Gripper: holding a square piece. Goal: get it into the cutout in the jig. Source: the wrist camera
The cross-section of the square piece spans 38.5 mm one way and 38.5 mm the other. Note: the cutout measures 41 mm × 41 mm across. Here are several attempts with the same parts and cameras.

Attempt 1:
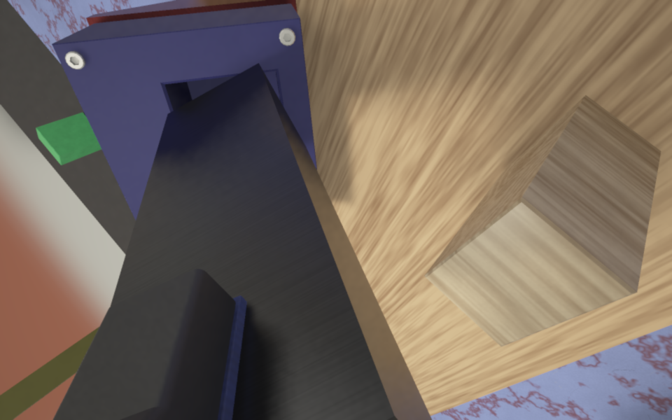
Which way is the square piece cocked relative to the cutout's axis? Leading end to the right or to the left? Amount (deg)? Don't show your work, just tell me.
4 degrees left
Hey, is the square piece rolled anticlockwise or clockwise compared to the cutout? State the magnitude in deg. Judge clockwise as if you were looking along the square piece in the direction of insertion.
20 degrees anticlockwise
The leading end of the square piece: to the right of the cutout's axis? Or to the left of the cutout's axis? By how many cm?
0.32 cm right
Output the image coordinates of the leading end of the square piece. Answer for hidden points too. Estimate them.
(241, 130)
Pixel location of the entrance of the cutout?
(233, 129)

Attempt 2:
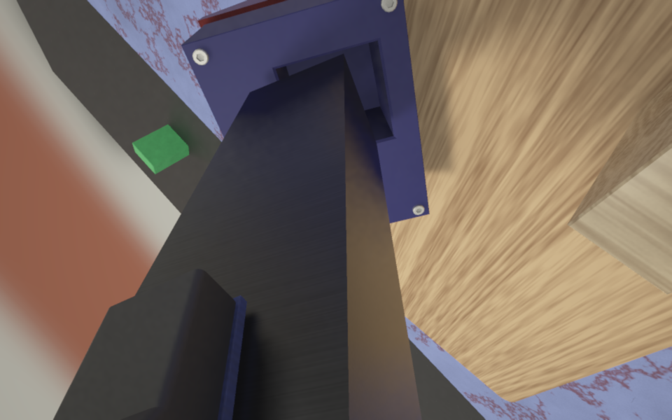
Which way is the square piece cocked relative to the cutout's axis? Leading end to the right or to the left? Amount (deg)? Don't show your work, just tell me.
5 degrees right
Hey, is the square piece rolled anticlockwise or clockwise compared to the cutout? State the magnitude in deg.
8 degrees anticlockwise
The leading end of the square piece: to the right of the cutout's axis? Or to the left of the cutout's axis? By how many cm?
0.99 cm left
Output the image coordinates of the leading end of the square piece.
(316, 117)
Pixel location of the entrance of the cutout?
(338, 105)
